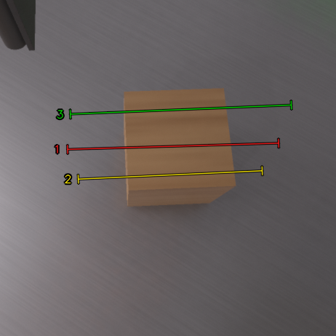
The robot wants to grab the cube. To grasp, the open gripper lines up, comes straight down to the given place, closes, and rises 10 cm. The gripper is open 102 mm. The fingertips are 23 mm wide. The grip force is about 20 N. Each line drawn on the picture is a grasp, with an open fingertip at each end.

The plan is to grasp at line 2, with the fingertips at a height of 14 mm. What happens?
It's held firmly, and lifts cleanly.
